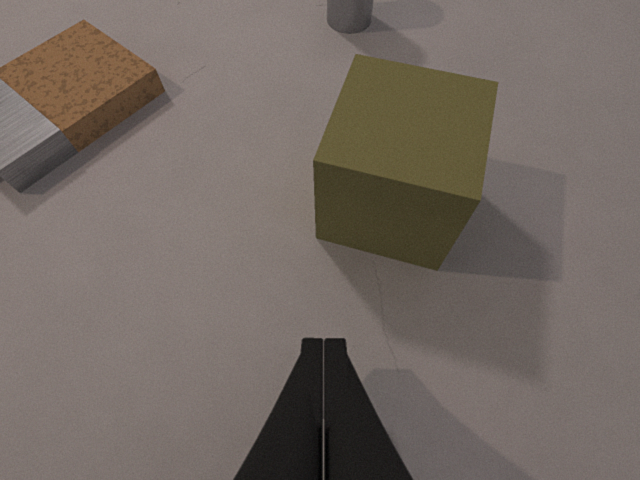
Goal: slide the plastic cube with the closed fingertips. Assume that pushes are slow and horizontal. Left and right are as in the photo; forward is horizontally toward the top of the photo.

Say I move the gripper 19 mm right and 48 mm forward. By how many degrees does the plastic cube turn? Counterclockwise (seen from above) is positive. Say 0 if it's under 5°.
0

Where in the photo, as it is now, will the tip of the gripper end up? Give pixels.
(382, 210)

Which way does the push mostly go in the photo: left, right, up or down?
up

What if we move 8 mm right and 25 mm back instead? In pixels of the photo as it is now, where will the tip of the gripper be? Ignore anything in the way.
(357, 476)

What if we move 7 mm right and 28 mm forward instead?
(346, 269)

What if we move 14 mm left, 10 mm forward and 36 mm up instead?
(255, 281)
